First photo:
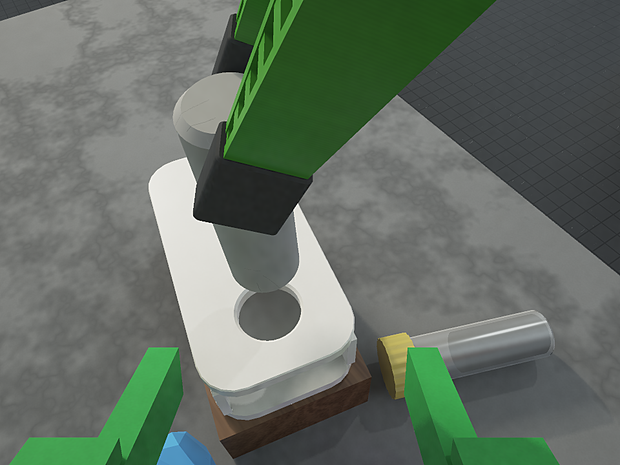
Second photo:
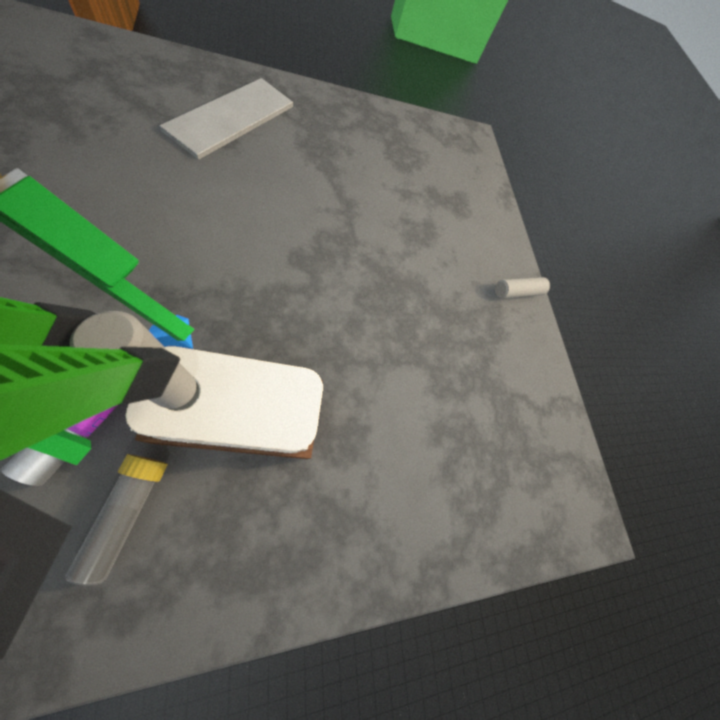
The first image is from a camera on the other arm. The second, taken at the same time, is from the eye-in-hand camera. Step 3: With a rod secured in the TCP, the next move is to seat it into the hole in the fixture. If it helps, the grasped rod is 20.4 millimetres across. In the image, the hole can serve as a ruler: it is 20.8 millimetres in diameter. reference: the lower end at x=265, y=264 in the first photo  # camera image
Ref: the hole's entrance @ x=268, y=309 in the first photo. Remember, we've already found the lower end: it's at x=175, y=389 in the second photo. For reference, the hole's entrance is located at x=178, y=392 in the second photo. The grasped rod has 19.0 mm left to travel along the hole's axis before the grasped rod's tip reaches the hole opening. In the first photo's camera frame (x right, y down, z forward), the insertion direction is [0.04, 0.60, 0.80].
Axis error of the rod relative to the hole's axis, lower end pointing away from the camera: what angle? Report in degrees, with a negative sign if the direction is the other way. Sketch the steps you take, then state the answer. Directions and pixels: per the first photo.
Lower end at x=265, y=264
50 mm back along its center line: x=236, y=149
If it were straight, that would be at x=239, y=135
The difference has a component of 12.5 px toward the camera
At about 3.21 px/mm, that's 12.5 / 3.21 = 3.9 mm
Its top leans asin(3.9 / 50) = 4° that way, so its lower end points away from the camera
So: 4
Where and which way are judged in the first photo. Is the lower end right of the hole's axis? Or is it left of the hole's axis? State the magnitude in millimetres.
right, 2.0 mm
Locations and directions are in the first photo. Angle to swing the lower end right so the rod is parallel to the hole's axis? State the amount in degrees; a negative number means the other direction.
-1
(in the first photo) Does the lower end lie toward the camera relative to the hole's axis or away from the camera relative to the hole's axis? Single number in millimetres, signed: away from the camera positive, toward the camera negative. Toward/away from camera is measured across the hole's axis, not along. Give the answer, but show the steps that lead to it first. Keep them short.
The first photo: lower end at x=265, y=264, hole at x=268, y=309
The second photo: lower end at x=175, y=389, hole at x=178, y=392
Let g be the gap along the axis, d the offset away from the first photo's camera, and s the offset to the right in the first photo
s ≈ 2.0 mm
In the first photo it looks 13.1 mm out along the axis: 0.48 g + 0.88 d - 0.01 s = 13.1
In the second photo it looks 1.9 mm out along the axis: 0.34 g - 0.87 d - 0.36 s = 1.9
Solving: g = 19.1 mm, d = 4.5 mm
So: 4.5
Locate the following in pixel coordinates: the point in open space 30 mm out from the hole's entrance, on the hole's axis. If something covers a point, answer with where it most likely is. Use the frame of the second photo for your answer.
x=160, y=377
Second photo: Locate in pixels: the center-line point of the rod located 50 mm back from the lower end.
x=124, y=351
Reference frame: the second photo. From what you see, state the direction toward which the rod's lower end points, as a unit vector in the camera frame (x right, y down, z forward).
[-0.20, 0.39, 0.90]
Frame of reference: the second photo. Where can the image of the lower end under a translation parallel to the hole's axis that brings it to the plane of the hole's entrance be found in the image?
x=185, y=397
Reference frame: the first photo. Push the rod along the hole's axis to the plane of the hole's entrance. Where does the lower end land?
x=272, y=296
